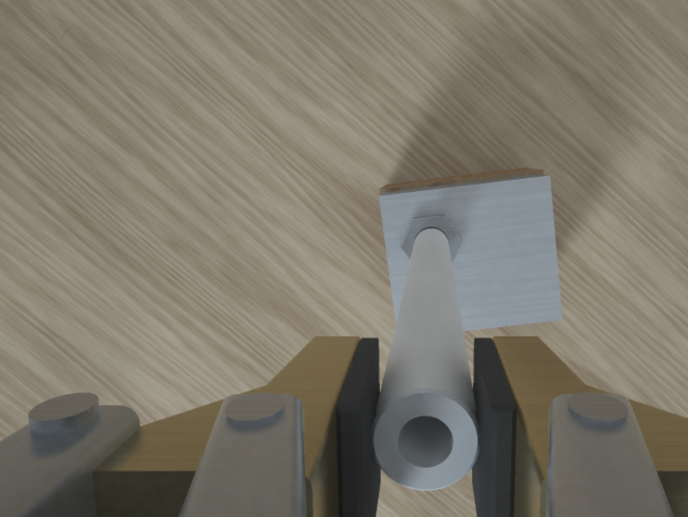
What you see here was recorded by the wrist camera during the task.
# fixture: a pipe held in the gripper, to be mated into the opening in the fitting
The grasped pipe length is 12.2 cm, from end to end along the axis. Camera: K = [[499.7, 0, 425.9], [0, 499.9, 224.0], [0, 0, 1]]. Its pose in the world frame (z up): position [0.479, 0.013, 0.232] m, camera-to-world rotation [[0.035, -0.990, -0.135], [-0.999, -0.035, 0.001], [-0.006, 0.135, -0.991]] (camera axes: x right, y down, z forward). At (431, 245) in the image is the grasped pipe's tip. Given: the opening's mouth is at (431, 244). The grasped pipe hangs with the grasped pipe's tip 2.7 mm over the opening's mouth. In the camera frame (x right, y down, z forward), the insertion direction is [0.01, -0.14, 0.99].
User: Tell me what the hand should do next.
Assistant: It's lined up and straight, so push it straight in.

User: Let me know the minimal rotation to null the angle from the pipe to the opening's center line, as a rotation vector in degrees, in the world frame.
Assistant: [1, 0, 0]

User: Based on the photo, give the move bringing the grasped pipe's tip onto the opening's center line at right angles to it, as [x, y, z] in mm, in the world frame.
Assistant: [0.0, 0.0, 0.0]

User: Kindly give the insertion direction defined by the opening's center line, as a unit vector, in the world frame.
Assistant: [0.00, 0.00, -1.00]

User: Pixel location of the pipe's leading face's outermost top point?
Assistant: (431, 228)

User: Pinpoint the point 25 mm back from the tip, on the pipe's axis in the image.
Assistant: (430, 260)

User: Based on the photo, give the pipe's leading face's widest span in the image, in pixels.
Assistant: 35

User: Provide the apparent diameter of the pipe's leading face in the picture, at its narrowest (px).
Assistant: 34

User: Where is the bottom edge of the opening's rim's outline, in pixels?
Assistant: (431, 261)

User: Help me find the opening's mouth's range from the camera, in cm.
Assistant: 17.8 cm

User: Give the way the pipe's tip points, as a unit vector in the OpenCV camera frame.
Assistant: [0.02, -0.14, 0.99]

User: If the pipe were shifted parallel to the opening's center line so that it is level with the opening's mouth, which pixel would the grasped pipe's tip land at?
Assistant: (431, 244)

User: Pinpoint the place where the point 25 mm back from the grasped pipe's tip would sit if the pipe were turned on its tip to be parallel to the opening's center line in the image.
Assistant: (431, 260)

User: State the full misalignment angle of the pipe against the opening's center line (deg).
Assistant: 1

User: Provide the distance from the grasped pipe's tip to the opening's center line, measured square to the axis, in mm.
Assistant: 0
